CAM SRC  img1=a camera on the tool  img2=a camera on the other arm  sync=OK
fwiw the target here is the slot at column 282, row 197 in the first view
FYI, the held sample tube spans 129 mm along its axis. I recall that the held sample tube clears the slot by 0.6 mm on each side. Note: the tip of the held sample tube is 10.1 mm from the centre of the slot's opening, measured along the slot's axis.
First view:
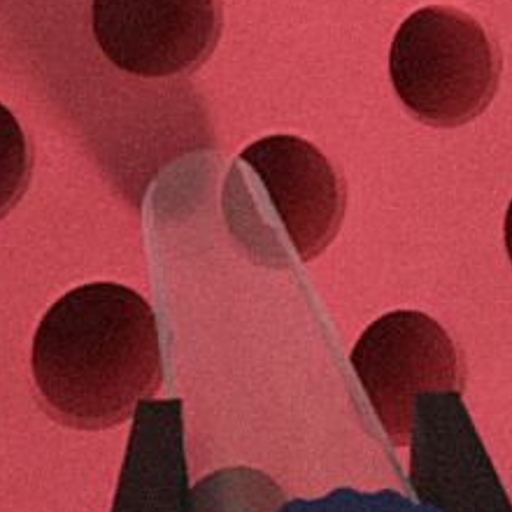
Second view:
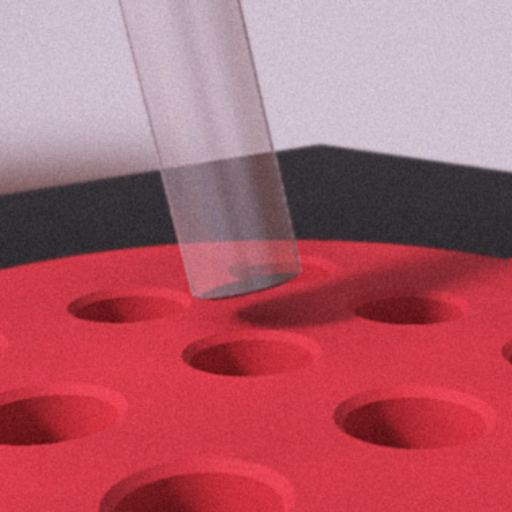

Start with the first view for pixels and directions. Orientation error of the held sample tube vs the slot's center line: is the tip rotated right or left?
right
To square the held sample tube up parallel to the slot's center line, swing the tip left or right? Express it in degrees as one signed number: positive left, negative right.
+7
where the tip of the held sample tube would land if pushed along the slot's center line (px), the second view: [249, 323]
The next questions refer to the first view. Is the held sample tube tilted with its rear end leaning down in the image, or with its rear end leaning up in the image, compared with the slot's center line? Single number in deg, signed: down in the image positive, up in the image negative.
+11
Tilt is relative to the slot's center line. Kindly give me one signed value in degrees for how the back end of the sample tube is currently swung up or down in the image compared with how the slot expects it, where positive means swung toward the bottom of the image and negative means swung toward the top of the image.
+11°
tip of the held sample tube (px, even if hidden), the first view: [204, 210]
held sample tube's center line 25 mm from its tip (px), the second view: [225, 189]
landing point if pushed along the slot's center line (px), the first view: [194, 201]
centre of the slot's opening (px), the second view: [251, 351]
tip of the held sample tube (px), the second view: [248, 286]
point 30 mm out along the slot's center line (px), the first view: [328, 225]
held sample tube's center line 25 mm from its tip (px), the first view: [220, 261]
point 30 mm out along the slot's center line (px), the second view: [247, 229]
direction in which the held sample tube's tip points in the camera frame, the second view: [0.20, 0.94, 0.26]
